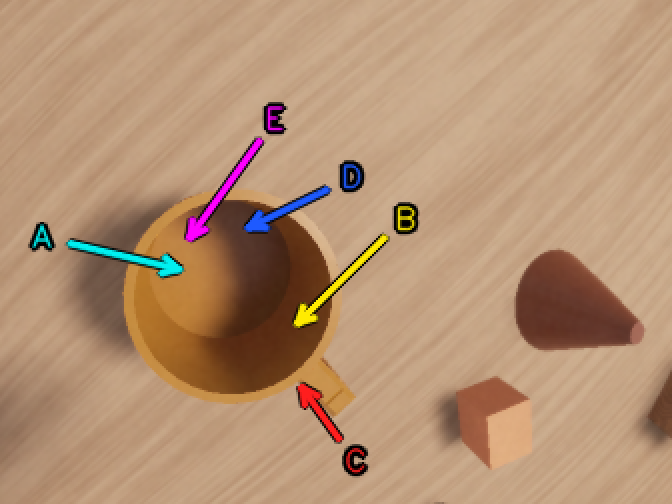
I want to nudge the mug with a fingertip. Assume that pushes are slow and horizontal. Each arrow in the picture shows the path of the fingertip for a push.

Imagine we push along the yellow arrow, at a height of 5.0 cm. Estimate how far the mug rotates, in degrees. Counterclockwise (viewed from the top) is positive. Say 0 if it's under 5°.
-23
